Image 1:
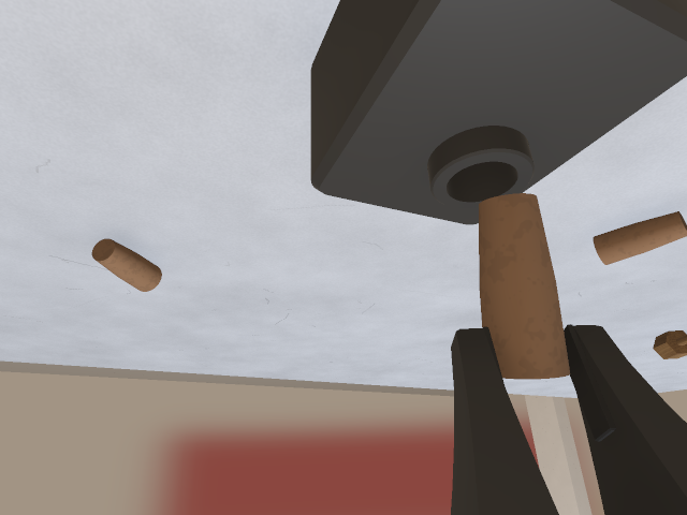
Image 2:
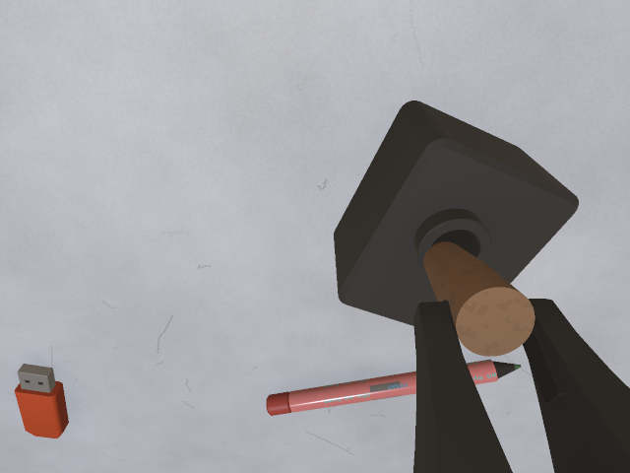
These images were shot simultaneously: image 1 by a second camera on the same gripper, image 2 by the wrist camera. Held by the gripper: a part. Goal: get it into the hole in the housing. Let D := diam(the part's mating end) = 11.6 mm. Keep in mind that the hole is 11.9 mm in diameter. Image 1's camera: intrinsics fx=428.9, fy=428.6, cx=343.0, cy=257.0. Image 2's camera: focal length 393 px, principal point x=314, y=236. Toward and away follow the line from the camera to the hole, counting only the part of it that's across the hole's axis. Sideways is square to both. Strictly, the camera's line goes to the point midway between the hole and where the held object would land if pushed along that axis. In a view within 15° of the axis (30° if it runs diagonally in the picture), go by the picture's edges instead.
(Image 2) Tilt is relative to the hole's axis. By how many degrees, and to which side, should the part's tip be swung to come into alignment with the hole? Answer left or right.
7 degrees, right

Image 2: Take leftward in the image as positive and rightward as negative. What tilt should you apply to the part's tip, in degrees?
-7°

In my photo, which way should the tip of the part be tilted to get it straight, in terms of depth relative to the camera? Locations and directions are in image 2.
Toward the camera
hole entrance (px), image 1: x=481, y=183
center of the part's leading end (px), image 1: x=507, y=201
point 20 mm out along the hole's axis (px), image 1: x=503, y=292
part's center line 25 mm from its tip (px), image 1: x=524, y=353
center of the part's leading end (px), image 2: x=443, y=260
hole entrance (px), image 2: x=455, y=250
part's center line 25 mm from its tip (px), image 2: x=487, y=313
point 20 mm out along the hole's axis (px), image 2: x=486, y=311
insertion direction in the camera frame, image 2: [0.00, -0.56, 0.83]
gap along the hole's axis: 3.8 mm
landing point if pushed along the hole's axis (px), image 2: x=439, y=251
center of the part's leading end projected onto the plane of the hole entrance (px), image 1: x=502, y=182
